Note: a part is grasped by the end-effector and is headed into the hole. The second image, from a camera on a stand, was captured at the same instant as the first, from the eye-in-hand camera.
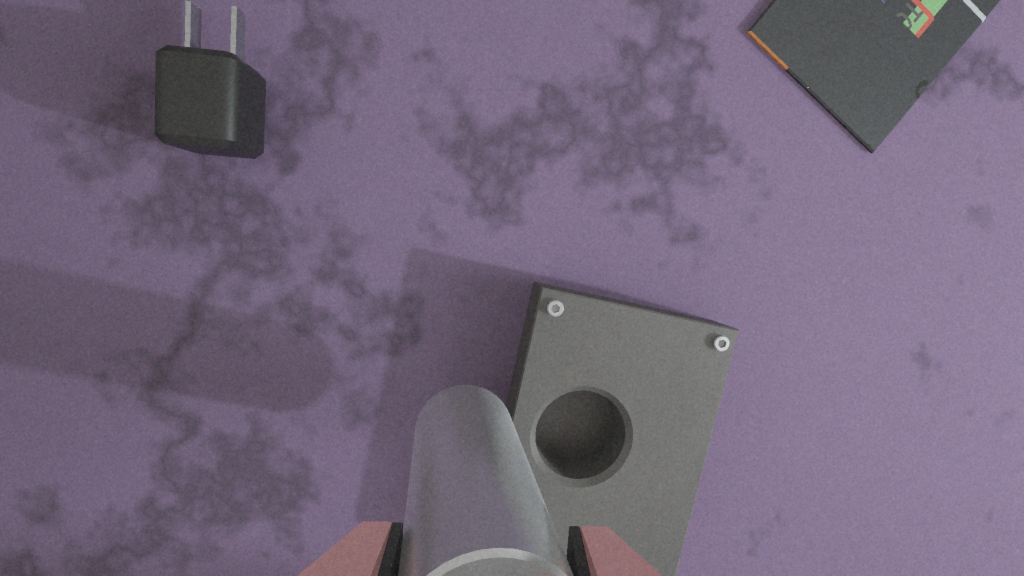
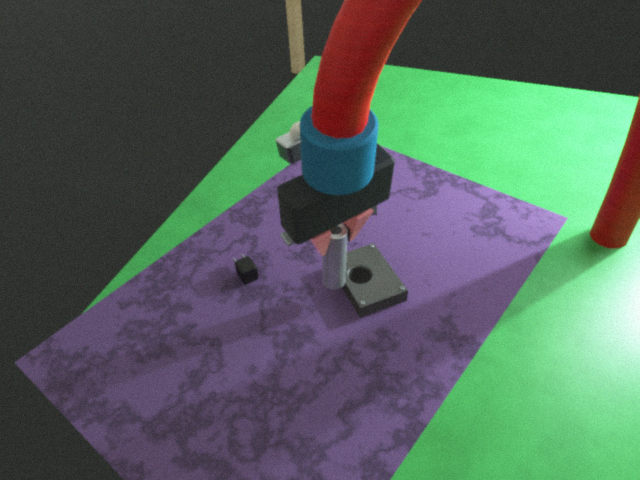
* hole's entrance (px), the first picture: [581, 437]
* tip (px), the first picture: [464, 432]
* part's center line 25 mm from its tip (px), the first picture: [468, 468]
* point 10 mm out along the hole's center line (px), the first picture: [588, 449]
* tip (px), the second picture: [333, 280]
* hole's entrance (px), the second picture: [359, 274]
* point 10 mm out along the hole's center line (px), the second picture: [360, 268]
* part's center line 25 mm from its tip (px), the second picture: [334, 266]
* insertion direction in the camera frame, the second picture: [0.04, 0.72, 0.69]
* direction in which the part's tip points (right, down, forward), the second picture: [0.00, 0.74, 0.67]
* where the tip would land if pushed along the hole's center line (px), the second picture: [333, 284]
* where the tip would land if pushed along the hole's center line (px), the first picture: [464, 423]

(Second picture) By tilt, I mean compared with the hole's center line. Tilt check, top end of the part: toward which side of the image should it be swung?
Left

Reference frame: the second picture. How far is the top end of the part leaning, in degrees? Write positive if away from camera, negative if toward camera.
+2°

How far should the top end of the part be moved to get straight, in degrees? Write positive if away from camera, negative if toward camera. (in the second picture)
-2°

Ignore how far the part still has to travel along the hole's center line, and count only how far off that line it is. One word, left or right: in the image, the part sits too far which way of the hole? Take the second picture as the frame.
left

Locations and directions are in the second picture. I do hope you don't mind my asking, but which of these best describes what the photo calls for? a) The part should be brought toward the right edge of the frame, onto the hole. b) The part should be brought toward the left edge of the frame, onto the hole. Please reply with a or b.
a

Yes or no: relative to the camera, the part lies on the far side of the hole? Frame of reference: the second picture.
No

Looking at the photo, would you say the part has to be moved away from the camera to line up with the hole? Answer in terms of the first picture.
Yes
